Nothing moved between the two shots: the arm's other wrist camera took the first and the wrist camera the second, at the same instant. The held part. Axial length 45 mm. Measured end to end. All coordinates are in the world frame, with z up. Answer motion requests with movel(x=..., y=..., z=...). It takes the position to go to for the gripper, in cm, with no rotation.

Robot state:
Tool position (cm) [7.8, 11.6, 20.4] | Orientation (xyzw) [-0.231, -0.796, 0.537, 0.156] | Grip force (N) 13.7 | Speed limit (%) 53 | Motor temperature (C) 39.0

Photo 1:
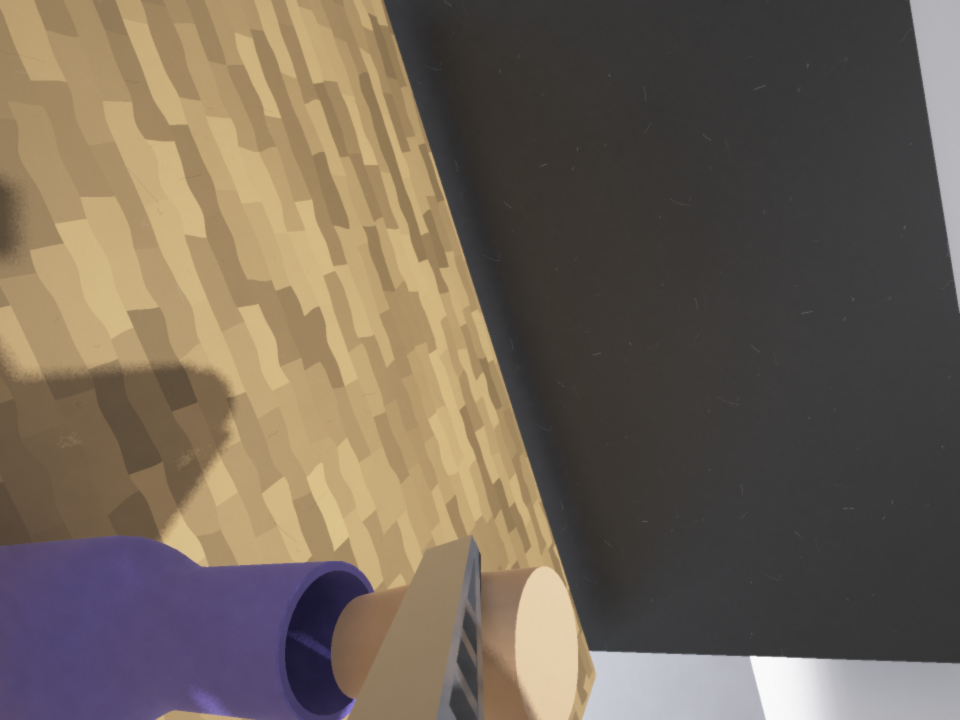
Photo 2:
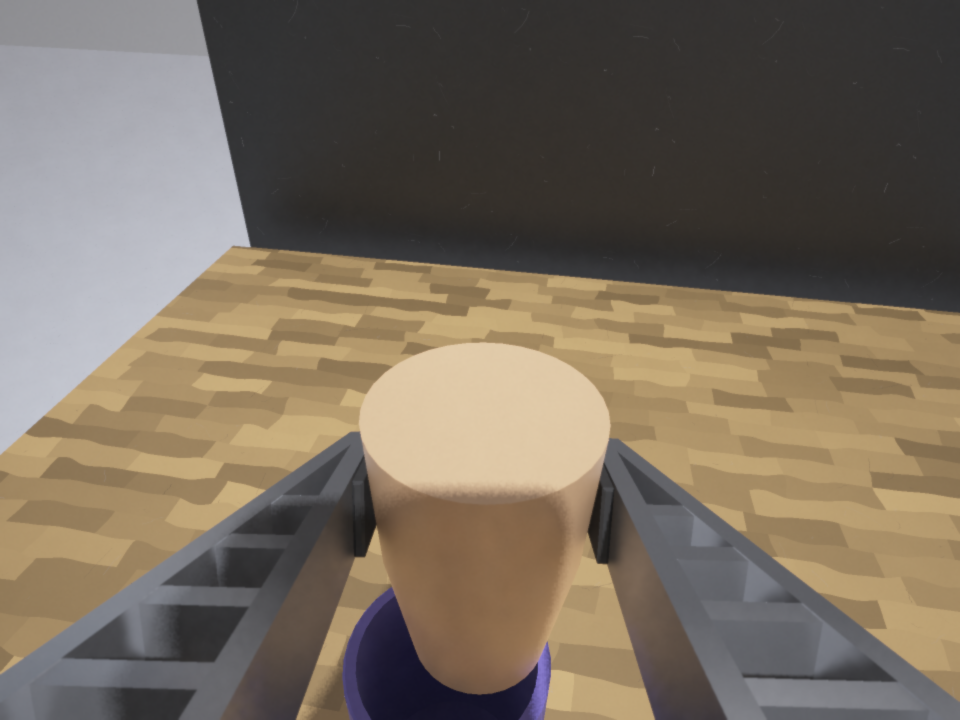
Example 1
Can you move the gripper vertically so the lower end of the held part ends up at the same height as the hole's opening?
movel(x=7.8, y=11.6, z=20.1)

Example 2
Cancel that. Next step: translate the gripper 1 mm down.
movel(x=7.8, y=11.6, z=20.3)

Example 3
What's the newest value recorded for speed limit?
53%
